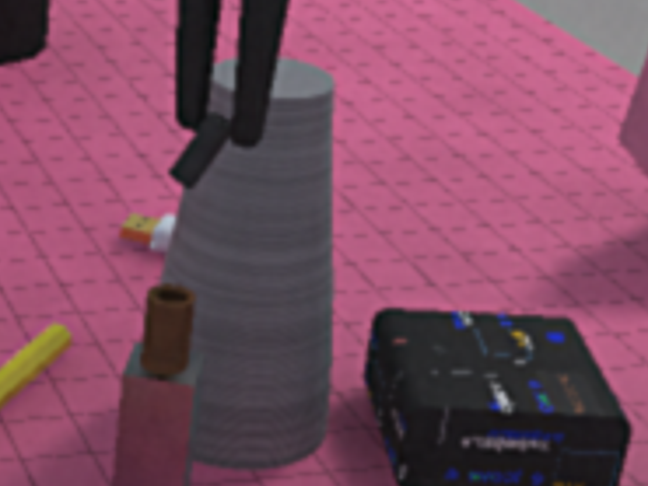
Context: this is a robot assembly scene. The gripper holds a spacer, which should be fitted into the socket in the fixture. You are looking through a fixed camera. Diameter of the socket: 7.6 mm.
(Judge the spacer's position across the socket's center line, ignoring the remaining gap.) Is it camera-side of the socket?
No.
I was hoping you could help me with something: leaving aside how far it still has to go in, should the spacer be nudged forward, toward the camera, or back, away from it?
forward
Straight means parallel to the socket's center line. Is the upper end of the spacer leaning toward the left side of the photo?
No
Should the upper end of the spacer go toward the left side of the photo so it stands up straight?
Yes
